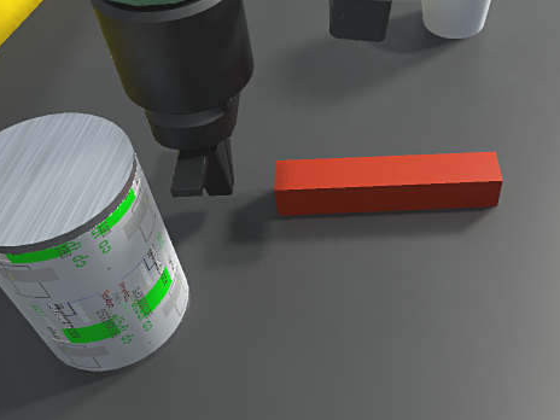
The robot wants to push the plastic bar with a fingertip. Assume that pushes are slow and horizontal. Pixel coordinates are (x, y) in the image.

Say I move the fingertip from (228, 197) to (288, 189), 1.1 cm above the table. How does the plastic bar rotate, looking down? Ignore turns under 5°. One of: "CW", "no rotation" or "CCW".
no rotation
